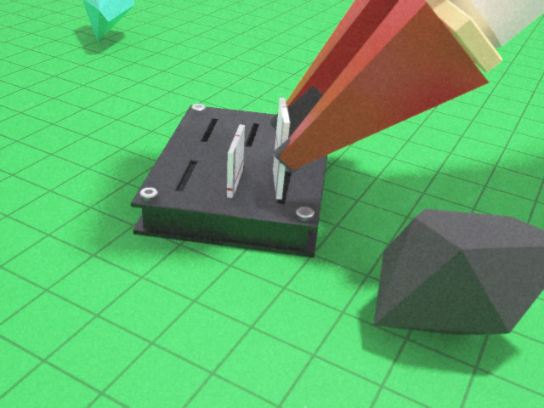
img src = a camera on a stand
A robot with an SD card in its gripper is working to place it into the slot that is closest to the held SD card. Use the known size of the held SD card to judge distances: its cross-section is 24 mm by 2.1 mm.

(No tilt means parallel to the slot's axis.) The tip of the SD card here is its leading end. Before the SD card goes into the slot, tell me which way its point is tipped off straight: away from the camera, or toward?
Toward
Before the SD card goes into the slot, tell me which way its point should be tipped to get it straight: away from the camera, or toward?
Away
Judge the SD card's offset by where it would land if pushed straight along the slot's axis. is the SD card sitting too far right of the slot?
no
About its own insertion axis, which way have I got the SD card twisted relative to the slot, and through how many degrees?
Counterclockwise, through 11 degrees.
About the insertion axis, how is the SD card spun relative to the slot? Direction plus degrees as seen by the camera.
CCW 11°
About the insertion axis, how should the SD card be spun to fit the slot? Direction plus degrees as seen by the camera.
CW 11°
